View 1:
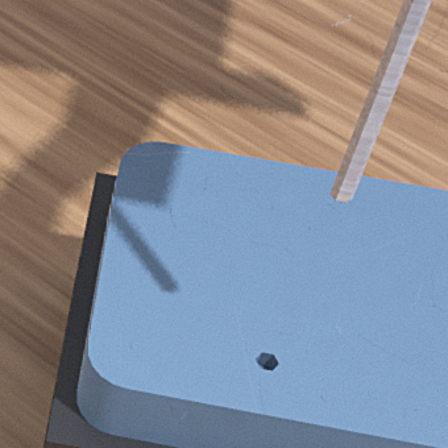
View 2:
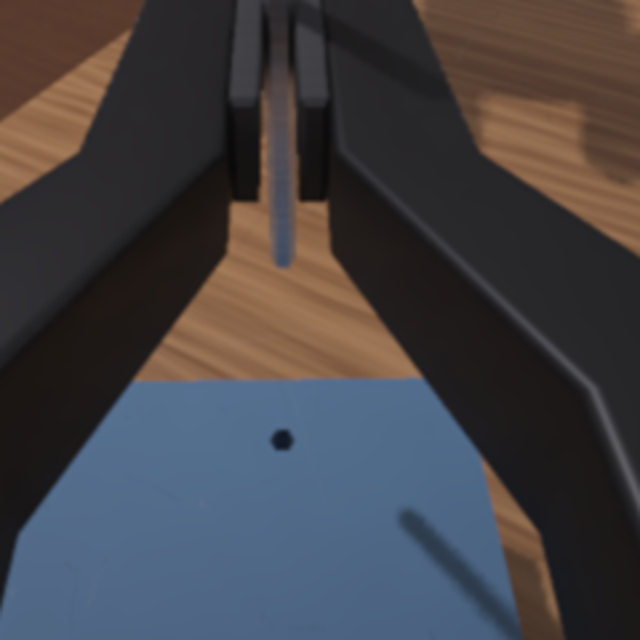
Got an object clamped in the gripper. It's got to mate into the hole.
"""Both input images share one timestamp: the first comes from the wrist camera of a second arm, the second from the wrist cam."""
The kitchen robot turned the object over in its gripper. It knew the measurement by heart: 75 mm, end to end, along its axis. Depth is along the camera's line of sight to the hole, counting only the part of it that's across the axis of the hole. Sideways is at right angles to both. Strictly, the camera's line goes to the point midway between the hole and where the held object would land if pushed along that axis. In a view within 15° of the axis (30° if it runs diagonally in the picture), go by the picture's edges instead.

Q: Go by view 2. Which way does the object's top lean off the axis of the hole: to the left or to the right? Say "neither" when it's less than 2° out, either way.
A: neither

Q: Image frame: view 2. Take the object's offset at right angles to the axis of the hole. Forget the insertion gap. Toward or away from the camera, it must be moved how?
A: Away from the camera

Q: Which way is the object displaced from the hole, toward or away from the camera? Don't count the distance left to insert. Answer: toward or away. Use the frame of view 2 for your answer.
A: toward

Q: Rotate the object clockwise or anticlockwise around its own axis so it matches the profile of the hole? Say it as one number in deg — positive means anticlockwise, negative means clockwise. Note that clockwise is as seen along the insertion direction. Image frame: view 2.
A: 1

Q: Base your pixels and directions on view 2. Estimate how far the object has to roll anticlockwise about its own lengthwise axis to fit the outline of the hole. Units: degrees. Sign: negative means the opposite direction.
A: 1

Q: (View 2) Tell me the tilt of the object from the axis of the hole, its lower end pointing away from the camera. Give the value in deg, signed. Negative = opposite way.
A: 14

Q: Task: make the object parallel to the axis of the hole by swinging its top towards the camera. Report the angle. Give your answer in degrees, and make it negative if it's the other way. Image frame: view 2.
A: -14

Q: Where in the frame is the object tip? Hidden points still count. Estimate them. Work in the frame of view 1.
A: (340,197)

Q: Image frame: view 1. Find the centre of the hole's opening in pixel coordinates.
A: (267,361)

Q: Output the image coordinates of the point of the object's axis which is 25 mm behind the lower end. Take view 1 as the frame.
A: (403,37)

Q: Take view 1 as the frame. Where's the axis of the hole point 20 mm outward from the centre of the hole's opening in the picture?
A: (299,290)

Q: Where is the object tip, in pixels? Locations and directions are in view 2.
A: (283,259)

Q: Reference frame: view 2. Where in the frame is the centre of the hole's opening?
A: (282,440)

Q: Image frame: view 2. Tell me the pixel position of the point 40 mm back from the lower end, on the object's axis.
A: (279,50)

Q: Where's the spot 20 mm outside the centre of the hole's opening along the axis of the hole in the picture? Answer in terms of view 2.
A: (282,357)

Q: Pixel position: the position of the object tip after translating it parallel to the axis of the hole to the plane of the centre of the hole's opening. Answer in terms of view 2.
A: (282,445)

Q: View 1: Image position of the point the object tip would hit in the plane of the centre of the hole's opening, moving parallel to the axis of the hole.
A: (267,357)
